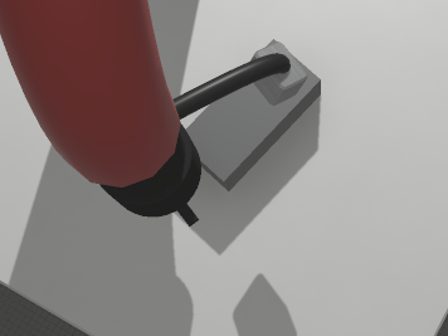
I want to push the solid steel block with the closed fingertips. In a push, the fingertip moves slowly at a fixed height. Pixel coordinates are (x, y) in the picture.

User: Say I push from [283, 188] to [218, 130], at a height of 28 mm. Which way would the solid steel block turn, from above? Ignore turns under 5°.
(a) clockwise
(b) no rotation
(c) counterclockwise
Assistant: a
